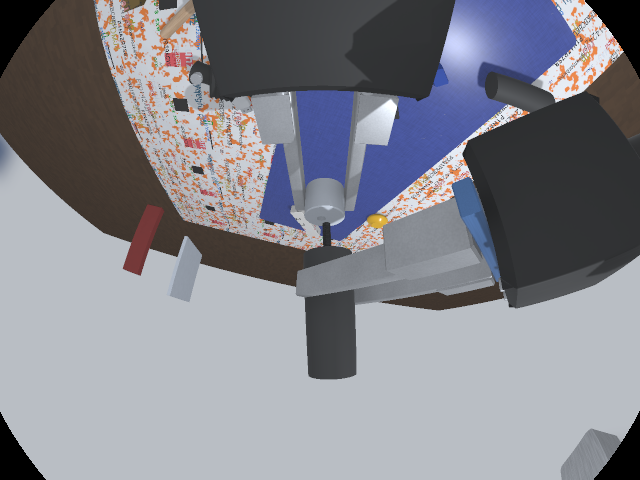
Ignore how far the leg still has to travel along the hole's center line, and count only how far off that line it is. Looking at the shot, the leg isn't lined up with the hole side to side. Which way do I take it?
Left
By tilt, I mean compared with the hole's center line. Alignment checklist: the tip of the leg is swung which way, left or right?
left
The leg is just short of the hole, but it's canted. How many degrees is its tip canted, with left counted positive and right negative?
+3°
